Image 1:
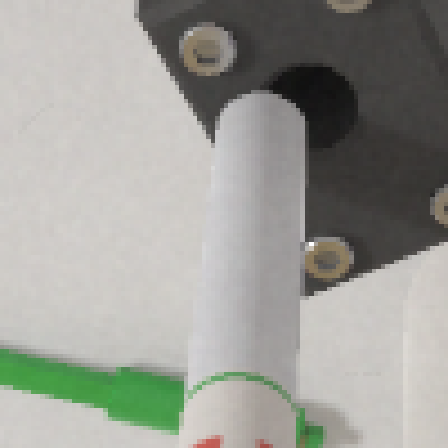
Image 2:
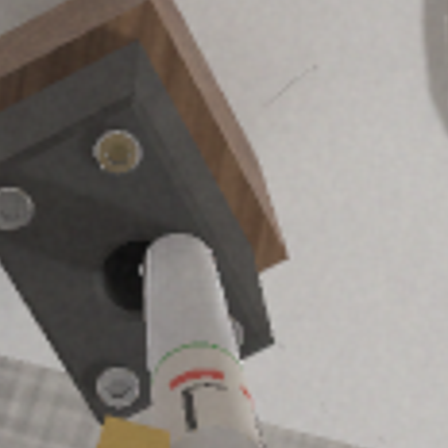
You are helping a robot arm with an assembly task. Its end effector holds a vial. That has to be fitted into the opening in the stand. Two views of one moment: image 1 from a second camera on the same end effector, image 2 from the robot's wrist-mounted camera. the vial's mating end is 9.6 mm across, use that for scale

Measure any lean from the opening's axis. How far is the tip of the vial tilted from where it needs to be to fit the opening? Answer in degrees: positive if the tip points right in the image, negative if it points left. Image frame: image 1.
+1.6°
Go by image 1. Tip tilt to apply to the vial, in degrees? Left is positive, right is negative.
+1.6°
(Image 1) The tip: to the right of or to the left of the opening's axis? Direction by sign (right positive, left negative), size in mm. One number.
-5.1
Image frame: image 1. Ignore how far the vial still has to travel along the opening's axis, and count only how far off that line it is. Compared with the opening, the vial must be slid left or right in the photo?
Right
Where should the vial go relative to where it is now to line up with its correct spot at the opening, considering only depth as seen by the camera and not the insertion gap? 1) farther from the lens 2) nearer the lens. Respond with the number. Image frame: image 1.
2
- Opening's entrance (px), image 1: (311, 113)
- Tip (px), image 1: (262, 128)
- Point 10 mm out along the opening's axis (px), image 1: (312, 163)
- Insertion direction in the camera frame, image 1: [-0.01, -0.65, 0.76]
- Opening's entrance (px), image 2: (139, 279)
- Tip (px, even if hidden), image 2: (178, 266)
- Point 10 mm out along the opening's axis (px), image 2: (138, 302)
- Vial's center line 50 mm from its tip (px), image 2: (201, 401)
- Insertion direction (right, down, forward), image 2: [-0.09, -0.34, 0.94]
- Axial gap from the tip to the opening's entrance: 0.3 mm
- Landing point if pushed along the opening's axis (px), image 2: (178, 266)
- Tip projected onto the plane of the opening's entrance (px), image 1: (262, 126)
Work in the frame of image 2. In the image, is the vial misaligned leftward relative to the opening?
No
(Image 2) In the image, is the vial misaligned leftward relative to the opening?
No
